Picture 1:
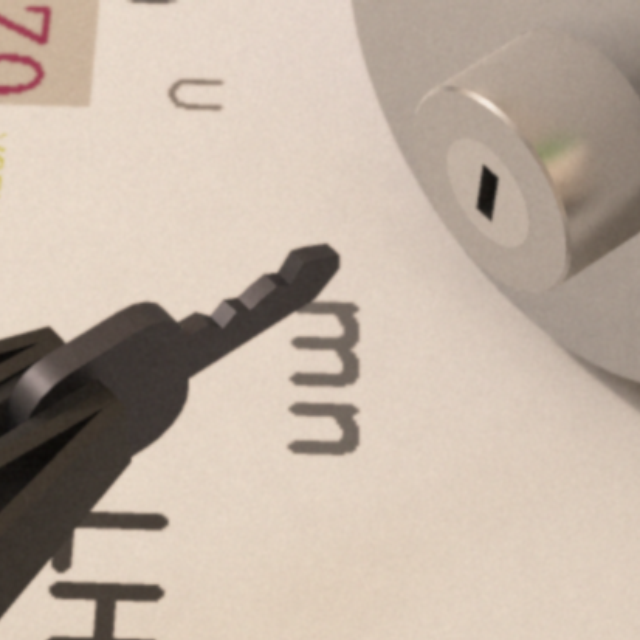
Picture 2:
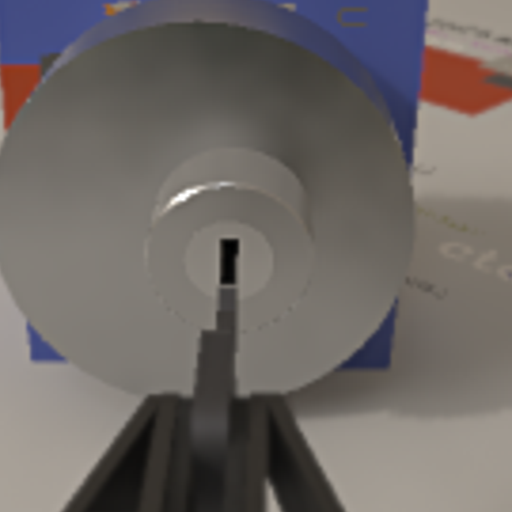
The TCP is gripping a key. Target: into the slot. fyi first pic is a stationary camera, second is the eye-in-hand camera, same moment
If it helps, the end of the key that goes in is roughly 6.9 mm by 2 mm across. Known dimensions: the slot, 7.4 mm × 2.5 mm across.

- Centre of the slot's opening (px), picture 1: (487, 193)
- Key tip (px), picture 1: (333, 255)
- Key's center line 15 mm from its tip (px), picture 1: (213, 331)
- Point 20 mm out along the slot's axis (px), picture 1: (340, 286)
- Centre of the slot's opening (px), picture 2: (229, 261)
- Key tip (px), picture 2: (229, 293)
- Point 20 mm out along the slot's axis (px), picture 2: (222, 336)
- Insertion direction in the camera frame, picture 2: [0.00, -0.60, 0.80]
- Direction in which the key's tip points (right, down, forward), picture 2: [0.00, -0.60, 0.80]
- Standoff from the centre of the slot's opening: 22 mm
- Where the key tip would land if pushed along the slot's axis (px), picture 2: (235, 214)
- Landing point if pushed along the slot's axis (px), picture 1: (500, 151)

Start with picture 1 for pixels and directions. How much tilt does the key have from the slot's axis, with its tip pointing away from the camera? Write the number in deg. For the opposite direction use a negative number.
0

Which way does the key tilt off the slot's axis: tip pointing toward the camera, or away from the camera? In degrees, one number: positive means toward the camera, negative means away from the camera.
0

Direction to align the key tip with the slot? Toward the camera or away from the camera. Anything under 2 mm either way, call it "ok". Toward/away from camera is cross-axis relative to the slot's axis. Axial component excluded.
Away

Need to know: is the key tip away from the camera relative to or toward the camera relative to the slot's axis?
Toward

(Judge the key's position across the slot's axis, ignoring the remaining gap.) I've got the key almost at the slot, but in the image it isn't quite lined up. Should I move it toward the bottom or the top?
bottom

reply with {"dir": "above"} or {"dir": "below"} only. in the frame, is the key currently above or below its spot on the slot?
{"dir": "above"}

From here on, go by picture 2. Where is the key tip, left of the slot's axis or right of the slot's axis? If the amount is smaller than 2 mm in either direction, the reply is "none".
none

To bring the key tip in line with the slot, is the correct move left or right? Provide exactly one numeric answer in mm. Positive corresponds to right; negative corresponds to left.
0
